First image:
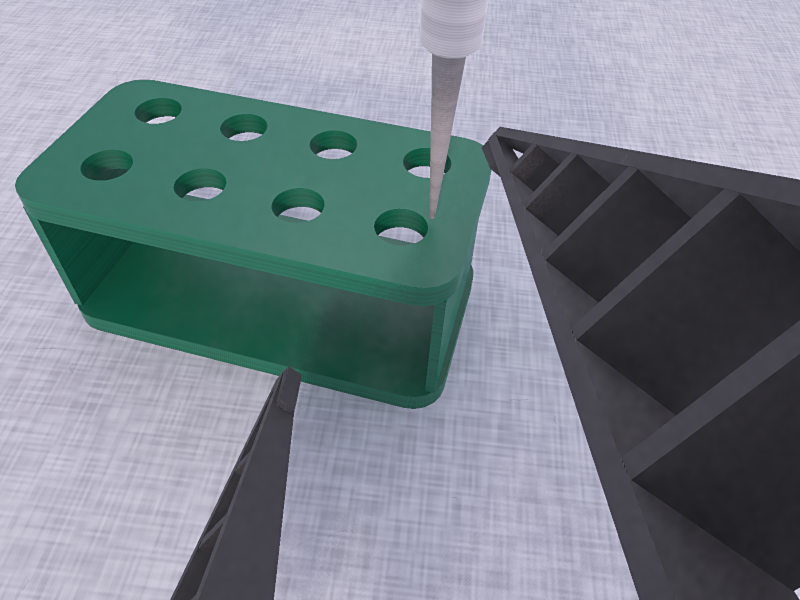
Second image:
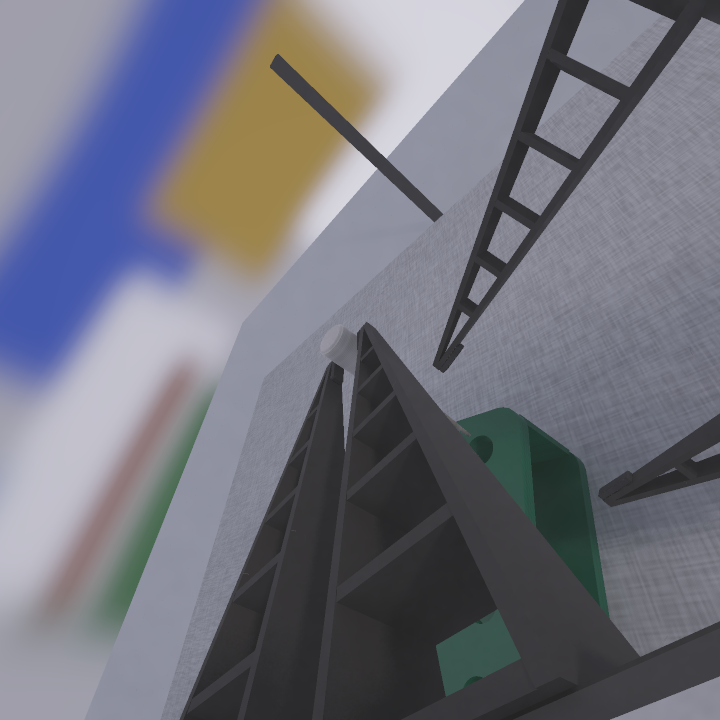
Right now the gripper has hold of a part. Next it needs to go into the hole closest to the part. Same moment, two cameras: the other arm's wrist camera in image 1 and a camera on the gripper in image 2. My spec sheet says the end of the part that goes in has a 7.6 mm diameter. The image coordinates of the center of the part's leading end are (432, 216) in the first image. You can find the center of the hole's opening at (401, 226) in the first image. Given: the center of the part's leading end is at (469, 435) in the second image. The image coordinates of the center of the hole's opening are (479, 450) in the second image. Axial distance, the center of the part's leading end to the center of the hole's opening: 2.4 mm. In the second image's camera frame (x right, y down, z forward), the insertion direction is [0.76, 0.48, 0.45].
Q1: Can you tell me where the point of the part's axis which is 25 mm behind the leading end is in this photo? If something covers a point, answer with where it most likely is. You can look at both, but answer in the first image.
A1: (440, 140)
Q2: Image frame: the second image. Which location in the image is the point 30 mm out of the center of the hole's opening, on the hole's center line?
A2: (434, 423)
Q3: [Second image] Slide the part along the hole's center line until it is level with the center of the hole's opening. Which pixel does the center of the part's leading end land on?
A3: (472, 437)
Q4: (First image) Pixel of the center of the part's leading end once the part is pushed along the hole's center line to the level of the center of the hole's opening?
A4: (431, 223)
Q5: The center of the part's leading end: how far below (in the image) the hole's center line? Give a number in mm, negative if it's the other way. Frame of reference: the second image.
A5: -3.6
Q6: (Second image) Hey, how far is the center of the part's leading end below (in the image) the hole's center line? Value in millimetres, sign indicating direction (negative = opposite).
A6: -3.6
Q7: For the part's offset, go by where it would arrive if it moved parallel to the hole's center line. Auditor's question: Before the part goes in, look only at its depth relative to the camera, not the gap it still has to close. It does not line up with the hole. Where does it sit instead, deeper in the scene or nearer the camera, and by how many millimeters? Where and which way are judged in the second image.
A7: Deeper in the scene, 7.7 mm
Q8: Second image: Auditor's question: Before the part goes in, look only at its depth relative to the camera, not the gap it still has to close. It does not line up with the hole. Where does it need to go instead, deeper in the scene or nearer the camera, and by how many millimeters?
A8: Nearer the camera, 7.7 mm
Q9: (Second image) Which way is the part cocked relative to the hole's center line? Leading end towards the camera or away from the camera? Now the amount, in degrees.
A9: 1° away
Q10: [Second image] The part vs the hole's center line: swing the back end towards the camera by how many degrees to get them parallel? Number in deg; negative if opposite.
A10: -1
